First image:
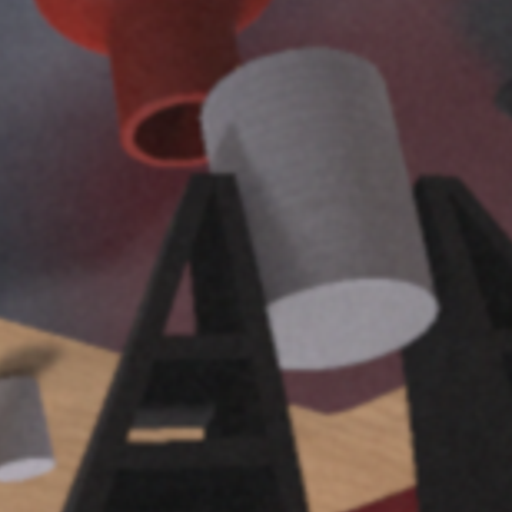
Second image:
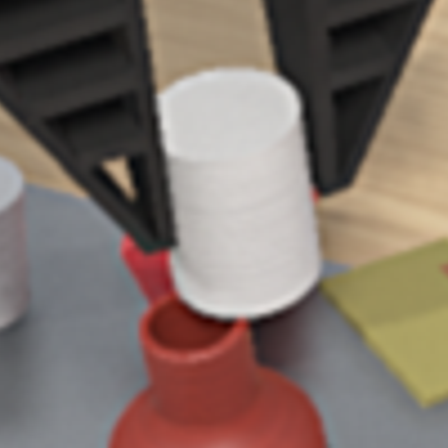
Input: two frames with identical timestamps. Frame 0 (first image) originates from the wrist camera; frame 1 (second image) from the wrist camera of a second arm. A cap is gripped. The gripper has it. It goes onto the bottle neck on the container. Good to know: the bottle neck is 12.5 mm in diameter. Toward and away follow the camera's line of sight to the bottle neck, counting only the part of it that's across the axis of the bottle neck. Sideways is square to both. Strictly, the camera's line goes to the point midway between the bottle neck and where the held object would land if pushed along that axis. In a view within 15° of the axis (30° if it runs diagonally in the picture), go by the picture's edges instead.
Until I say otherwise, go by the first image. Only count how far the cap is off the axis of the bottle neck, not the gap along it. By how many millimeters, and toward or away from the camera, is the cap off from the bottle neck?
1.9 mm toward the camera.
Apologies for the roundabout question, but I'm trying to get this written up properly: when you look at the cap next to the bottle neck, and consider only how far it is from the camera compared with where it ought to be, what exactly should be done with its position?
Move it farther from the camera
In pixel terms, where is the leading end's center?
(293, 102)
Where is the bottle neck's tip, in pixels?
(187, 132)
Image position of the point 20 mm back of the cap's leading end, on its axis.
(333, 301)
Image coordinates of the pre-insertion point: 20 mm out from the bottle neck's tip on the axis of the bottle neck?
(217, 328)
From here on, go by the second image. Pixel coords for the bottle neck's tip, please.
(192, 321)
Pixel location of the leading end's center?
(247, 269)
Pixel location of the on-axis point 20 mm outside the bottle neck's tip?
(165, 183)
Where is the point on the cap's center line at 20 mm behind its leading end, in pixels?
(224, 131)
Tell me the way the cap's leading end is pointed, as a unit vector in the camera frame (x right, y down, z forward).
[0.15, 0.75, 0.64]
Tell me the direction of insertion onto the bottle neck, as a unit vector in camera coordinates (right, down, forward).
[0.15, 0.75, 0.64]
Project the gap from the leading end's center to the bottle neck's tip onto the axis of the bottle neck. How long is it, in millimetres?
0.1 mm
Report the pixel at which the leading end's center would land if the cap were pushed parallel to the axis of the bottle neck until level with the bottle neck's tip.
(247, 270)
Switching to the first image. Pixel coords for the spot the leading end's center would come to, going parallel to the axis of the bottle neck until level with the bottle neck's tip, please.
(293, 101)
